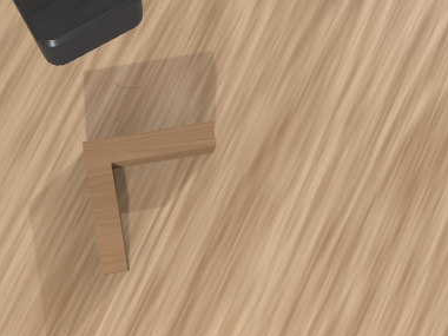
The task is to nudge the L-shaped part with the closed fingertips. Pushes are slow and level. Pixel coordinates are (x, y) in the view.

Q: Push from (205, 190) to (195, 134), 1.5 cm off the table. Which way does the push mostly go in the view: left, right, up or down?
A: up

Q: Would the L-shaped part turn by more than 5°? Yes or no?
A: Yes
